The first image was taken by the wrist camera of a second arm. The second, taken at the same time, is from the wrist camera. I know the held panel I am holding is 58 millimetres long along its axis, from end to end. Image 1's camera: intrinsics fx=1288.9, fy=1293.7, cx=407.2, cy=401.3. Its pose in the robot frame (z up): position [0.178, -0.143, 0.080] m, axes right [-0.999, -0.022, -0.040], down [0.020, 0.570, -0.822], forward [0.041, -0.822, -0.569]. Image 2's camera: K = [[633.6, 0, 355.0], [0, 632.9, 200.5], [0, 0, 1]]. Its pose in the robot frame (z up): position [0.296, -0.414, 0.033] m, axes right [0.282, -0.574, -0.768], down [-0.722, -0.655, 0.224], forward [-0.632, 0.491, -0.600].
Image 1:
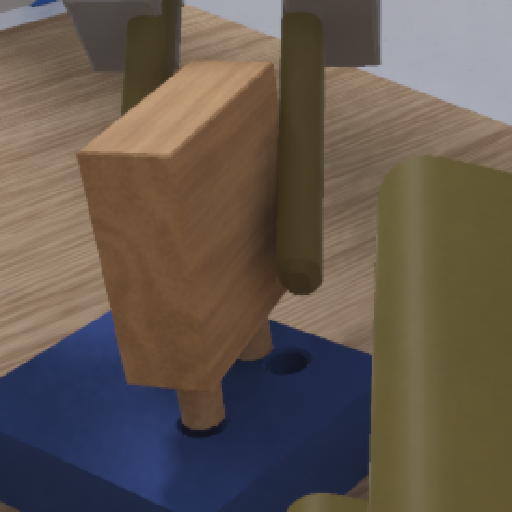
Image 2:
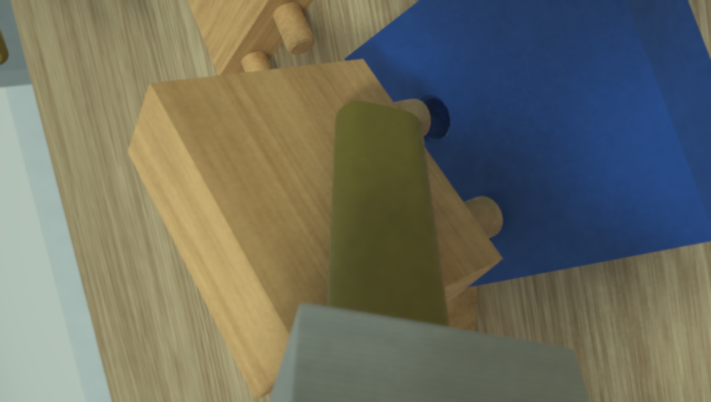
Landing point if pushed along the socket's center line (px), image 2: (456, 164)
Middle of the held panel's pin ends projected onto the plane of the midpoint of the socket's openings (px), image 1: (230, 391)

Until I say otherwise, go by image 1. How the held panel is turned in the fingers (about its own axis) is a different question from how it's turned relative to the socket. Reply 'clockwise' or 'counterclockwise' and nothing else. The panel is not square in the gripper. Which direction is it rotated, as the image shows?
clockwise
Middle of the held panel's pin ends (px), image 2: (451, 165)
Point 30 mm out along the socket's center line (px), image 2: (341, 209)
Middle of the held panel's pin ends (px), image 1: (229, 384)
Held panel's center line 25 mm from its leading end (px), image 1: (210, 272)

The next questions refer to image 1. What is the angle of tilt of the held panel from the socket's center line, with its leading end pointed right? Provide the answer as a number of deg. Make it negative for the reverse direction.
+1

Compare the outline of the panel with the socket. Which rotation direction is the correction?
Clockwise

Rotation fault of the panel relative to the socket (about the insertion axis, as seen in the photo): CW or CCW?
CCW
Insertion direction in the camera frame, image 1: [0.04, 0.82, 0.57]

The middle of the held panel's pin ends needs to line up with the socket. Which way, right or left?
Right

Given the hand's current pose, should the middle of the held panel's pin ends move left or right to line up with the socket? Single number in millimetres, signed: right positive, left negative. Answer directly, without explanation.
+3.1

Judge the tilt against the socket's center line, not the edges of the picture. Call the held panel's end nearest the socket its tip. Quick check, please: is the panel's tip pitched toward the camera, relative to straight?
Yes
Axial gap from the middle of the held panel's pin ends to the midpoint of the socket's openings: 1.7 mm
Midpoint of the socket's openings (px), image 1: (246, 390)
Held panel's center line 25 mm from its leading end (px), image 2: (363, 191)
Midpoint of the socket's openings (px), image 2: (451, 176)
